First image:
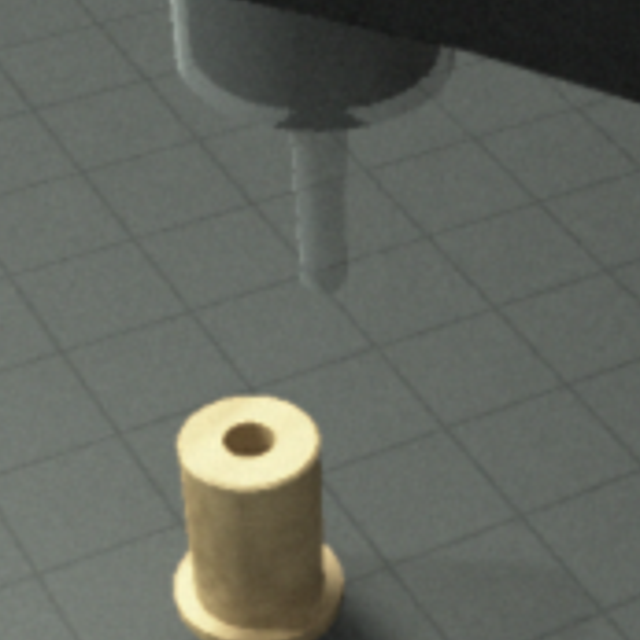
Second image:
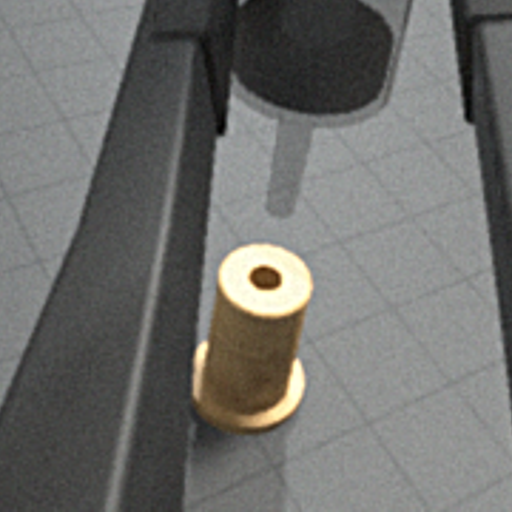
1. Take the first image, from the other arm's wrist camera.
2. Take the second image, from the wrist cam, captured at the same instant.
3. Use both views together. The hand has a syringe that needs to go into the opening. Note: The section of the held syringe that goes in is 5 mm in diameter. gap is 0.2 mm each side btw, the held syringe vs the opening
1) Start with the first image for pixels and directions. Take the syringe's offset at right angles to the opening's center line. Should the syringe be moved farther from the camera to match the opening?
Yes
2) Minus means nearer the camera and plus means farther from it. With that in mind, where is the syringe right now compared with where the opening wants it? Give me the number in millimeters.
-1.8 mm
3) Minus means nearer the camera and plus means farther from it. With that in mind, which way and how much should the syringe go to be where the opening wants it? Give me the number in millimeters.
+1.8 mm
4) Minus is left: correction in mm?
-7.9 mm
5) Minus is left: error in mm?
7.9 mm
